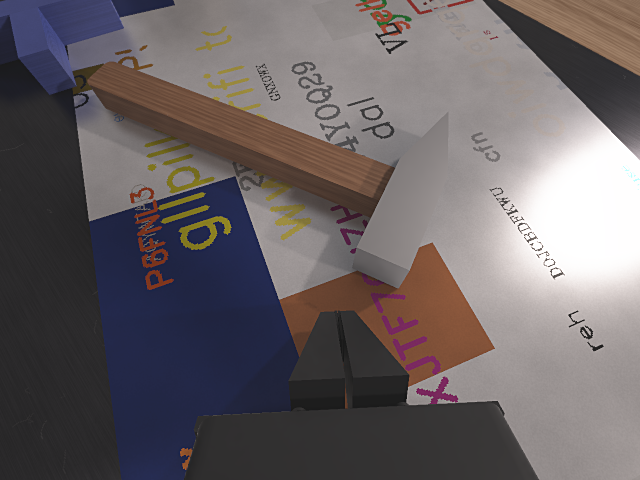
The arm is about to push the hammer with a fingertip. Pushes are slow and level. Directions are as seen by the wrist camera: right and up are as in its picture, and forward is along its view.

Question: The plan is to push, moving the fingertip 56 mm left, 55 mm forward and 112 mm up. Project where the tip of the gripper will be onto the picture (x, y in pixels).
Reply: [244, 125]

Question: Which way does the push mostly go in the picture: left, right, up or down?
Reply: up

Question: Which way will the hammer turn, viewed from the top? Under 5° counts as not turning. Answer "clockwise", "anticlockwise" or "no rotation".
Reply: clockwise
